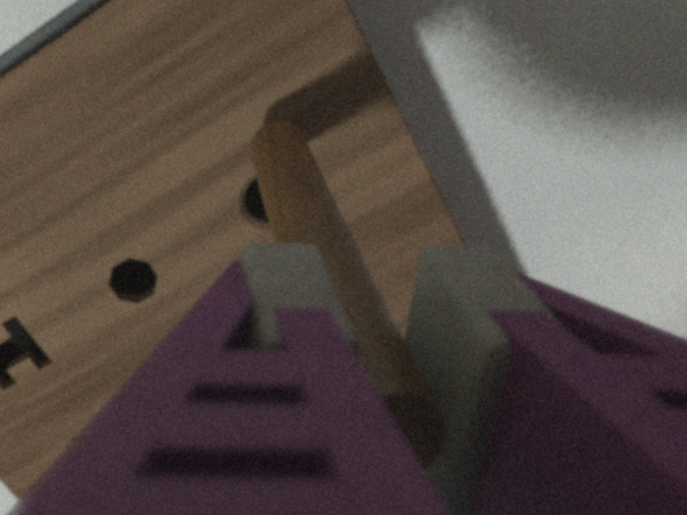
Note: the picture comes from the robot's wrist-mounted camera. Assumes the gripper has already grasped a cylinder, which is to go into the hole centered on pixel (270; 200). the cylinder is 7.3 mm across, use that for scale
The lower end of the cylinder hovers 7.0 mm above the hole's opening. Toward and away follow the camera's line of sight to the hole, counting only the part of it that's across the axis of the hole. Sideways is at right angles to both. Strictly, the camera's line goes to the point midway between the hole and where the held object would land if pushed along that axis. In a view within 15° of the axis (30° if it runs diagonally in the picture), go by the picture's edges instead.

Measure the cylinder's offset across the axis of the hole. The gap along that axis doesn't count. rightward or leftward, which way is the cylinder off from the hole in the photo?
rightward
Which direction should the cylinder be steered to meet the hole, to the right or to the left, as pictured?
It should be steered to the left.
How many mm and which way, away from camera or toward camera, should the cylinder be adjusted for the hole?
9 mm away from the camera.
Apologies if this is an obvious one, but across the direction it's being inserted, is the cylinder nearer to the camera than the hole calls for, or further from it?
nearer
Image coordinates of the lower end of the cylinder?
[277, 148]
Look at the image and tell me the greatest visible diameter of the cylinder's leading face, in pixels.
57
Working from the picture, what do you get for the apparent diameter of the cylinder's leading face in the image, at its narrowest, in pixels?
53
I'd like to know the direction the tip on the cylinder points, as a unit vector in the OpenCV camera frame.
[0.01, -0.51, 0.86]
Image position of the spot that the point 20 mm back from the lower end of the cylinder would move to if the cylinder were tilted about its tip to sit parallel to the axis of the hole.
[298, 200]
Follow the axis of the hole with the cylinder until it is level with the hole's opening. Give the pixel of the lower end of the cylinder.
[271, 133]
